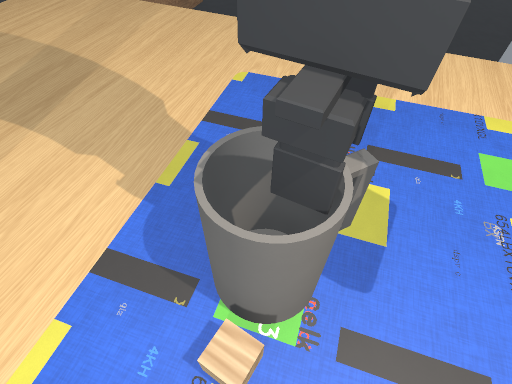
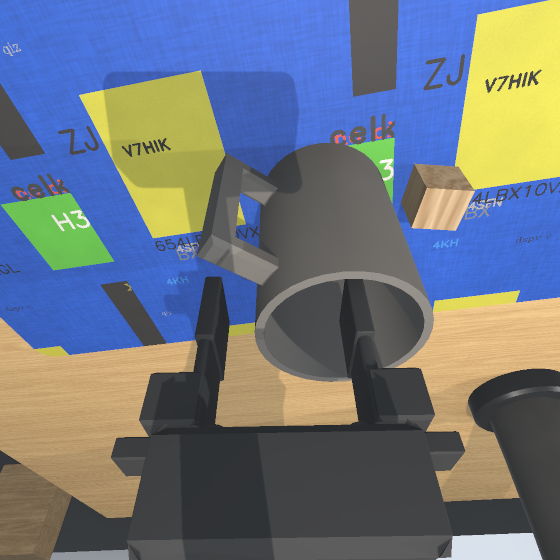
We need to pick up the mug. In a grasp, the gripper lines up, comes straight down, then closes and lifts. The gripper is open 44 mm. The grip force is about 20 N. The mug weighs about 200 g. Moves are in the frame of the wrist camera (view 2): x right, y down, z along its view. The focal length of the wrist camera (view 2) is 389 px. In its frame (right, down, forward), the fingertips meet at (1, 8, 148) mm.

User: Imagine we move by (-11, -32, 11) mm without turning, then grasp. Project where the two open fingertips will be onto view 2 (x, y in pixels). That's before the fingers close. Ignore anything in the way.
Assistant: (204, 220) and (311, 217)

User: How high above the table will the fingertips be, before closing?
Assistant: 57 mm

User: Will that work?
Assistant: No.
